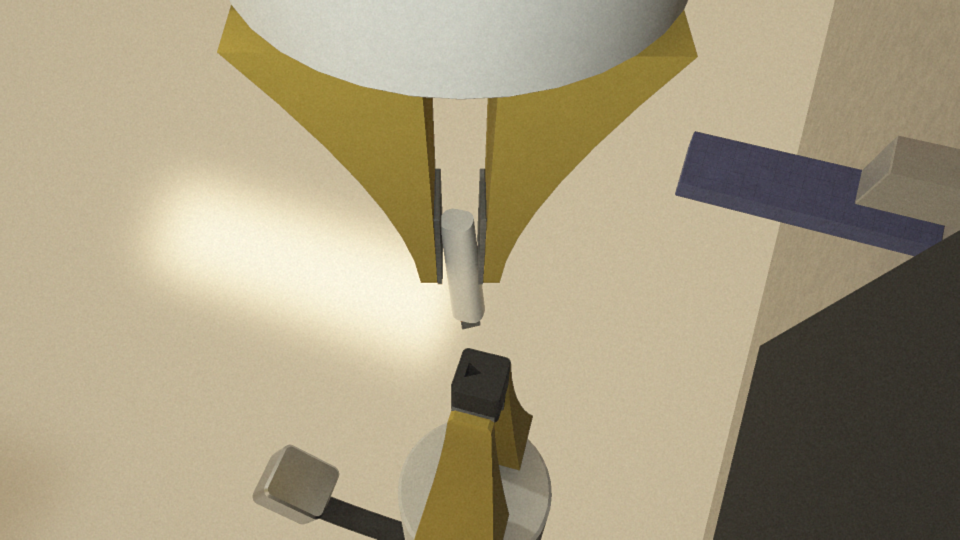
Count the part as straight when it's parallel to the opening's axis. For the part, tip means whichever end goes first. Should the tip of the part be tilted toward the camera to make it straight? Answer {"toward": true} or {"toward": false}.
{"toward": true}
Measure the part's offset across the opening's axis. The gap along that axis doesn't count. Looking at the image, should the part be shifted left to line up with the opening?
No
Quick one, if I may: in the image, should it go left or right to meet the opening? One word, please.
right
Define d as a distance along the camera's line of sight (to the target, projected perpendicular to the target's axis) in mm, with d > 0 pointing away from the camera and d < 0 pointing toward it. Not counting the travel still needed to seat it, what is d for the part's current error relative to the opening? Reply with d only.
-0.8
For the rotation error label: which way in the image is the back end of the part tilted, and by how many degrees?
Left, 5°
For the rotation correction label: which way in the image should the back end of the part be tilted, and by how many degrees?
Right, 5°
